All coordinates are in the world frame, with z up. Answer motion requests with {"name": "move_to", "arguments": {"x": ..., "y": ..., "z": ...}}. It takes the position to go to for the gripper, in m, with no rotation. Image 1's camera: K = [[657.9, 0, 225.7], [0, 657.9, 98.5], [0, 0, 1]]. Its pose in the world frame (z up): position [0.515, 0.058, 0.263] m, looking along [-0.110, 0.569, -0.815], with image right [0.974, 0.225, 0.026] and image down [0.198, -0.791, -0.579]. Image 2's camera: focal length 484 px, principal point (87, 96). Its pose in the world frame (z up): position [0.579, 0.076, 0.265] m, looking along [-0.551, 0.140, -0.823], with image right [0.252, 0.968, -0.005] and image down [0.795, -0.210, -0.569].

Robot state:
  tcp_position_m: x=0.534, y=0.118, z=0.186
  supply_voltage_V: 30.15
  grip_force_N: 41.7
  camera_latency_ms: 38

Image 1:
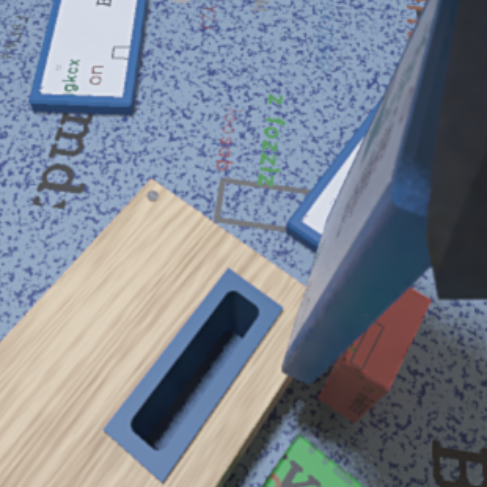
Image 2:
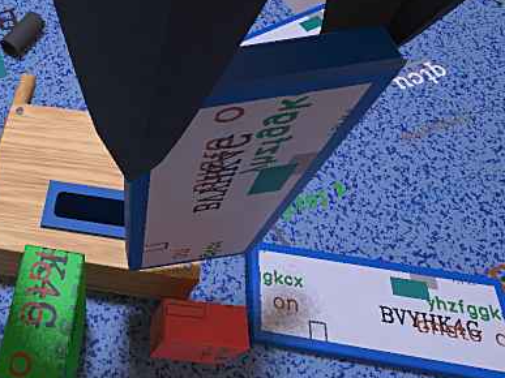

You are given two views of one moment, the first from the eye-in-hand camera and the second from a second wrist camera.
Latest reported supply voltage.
30.15 V

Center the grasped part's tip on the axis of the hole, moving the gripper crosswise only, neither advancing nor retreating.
{"name": "move_to", "arguments": {"x": 0.503, "y": 0.096, "z": 0.186}}

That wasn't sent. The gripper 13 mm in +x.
{"name": "move_to", "arguments": {"x": 0.547, "y": 0.118, "z": 0.186}}
